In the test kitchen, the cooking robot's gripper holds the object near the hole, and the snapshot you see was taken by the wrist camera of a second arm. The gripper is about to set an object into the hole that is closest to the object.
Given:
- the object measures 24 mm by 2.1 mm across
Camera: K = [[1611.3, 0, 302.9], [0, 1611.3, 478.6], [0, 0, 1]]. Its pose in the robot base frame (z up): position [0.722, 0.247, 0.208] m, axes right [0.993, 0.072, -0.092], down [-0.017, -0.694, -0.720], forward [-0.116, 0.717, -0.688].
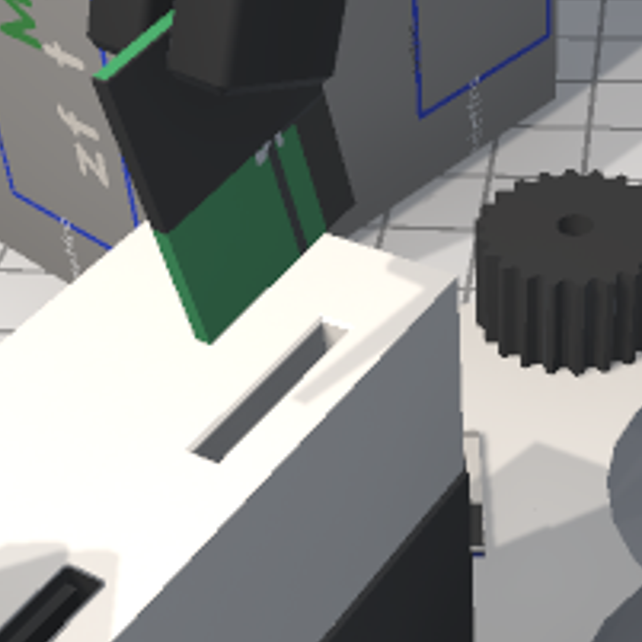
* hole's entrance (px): (272, 386)
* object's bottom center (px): (278, 271)
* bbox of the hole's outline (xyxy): [190, 318, 348, 460]
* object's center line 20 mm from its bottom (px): (224, 113)
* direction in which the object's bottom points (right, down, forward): [0.25, 0.66, 0.71]
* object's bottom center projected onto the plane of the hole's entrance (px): (293, 387)
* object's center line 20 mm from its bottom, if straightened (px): (256, 102)
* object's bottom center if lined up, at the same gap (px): (256, 270)
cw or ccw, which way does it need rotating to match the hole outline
ccw
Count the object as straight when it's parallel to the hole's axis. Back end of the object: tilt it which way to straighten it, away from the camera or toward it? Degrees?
Away from the camera, 2°
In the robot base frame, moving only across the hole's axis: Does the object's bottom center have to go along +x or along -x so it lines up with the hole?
-x
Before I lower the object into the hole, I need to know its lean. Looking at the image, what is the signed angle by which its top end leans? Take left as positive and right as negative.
9°
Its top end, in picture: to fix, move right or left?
right
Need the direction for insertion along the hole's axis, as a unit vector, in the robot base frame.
[0.00, 0.00, -1.00]
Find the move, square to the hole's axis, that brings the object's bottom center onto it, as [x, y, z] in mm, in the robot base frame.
[-2.3, 0.3, 0.0]
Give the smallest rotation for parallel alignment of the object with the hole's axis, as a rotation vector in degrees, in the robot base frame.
[-4, 9, 0]
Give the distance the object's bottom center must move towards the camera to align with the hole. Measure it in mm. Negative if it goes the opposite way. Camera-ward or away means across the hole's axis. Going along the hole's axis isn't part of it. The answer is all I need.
-1
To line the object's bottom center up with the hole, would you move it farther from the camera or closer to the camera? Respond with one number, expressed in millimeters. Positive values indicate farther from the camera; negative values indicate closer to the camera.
1
